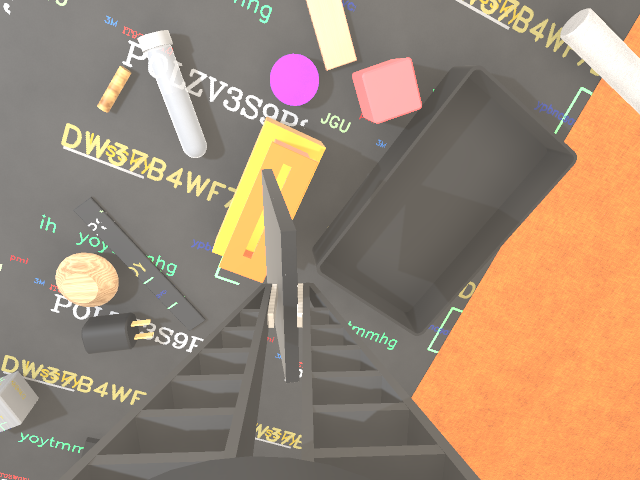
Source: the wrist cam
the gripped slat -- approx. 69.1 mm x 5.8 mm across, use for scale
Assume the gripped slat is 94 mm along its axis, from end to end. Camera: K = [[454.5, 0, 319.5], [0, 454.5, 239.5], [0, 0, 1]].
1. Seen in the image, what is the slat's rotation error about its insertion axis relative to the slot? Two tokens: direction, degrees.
anticlockwise 25.4
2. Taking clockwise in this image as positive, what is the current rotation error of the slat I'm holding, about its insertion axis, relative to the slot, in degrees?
-25.4°
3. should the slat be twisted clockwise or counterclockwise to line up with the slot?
clockwise
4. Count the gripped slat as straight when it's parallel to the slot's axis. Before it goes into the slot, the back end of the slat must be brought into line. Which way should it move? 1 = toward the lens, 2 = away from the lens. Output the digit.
1
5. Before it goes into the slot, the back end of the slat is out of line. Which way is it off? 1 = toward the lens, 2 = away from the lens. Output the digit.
2
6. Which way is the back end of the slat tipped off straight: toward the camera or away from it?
The back end is tipped away from the camera.
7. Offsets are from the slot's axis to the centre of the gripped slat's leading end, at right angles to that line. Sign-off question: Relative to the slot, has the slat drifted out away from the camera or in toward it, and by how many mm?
In toward the camera, 3.5 mm
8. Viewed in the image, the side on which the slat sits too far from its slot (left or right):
Right
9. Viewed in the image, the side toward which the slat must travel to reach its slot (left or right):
Left
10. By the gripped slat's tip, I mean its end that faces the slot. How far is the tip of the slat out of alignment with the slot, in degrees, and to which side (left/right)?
5.2 degrees, left
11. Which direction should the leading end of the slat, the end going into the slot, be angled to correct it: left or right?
right
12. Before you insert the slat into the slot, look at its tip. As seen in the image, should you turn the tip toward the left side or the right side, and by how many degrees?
The right side, 5.2 degrees
